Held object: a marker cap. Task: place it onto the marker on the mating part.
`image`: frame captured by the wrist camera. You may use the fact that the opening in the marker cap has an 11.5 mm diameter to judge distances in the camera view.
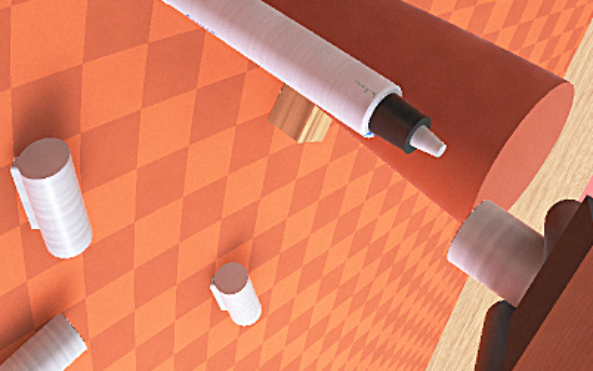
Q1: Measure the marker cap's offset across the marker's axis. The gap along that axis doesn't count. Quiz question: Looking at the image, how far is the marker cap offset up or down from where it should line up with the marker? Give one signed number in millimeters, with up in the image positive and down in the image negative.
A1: -10.3 mm
